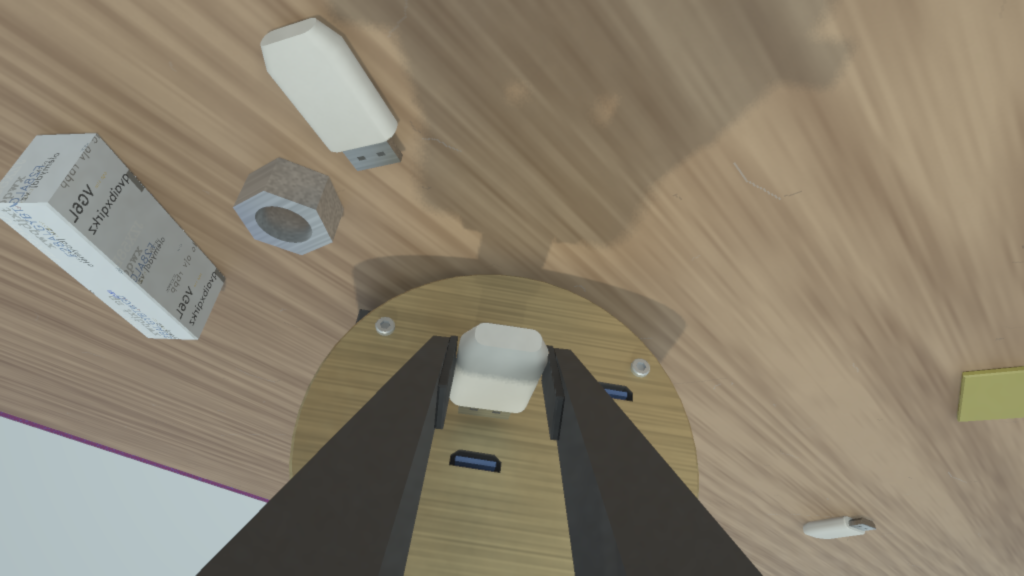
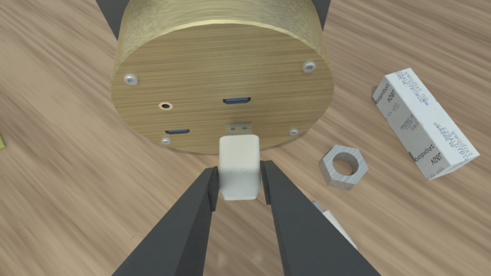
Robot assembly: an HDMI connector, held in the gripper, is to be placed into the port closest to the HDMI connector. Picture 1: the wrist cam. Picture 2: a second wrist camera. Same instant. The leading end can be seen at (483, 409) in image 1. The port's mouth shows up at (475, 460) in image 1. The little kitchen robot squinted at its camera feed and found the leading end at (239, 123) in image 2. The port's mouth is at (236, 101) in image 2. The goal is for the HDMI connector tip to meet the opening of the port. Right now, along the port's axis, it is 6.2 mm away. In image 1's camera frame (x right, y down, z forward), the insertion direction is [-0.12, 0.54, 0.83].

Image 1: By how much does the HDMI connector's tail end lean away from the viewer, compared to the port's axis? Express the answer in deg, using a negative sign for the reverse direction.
+1
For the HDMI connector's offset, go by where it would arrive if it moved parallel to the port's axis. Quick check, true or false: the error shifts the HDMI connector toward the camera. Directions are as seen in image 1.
False
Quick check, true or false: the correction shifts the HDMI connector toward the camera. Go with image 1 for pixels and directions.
True
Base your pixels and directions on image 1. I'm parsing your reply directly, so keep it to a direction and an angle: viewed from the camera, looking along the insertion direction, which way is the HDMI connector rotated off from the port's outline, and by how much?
counterclockwise 3°
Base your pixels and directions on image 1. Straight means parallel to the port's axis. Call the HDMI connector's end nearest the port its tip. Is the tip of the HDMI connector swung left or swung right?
It's swung left.
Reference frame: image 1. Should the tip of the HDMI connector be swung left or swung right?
It should be swung right.
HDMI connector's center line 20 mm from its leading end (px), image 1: (494, 378)
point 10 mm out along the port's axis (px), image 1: (478, 448)
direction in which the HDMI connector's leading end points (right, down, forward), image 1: [-0.17, 0.55, 0.82]
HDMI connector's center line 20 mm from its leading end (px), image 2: (239, 157)
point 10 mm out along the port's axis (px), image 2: (238, 117)
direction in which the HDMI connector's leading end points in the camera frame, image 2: [-0.02, -0.89, 0.45]
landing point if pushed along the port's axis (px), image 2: (238, 114)
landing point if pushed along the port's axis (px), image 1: (481, 417)
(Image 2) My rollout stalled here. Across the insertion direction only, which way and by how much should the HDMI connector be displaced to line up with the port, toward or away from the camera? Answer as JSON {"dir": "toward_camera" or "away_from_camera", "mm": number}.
{"dir": "toward_camera", "mm": 12.6}
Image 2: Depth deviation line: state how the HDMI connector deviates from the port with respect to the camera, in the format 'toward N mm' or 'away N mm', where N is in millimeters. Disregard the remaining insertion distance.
away 12.6 mm
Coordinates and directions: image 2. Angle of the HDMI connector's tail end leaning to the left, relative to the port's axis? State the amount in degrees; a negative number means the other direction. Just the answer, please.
+3
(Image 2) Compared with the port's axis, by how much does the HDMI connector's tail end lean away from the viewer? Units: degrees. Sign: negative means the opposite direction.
+1
